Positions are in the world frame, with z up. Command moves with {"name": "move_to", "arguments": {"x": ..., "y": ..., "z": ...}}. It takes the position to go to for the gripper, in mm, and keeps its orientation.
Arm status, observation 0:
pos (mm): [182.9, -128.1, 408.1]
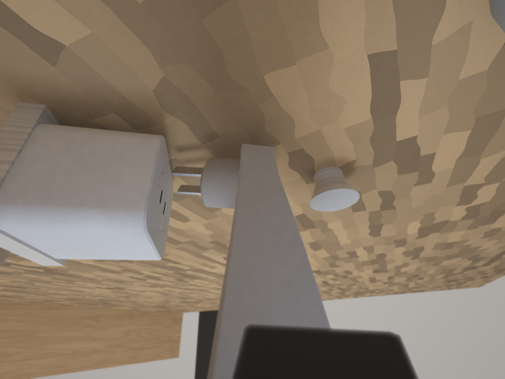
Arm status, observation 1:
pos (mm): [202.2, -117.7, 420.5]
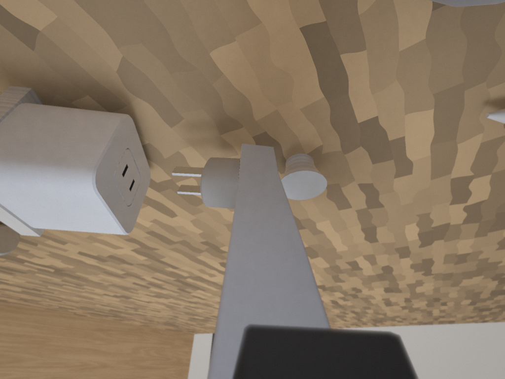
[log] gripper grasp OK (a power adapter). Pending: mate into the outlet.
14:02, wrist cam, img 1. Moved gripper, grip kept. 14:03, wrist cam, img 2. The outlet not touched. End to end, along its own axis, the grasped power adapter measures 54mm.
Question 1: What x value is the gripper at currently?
202.2
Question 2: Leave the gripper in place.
{"name": "move_to", "arguments": {"x": 202.2, "y": -117.7, "z": 420.5}}
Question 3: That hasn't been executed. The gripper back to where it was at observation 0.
{"name": "move_to", "arguments": {"x": 182.9, "y": -128.1, "z": 408.1}}
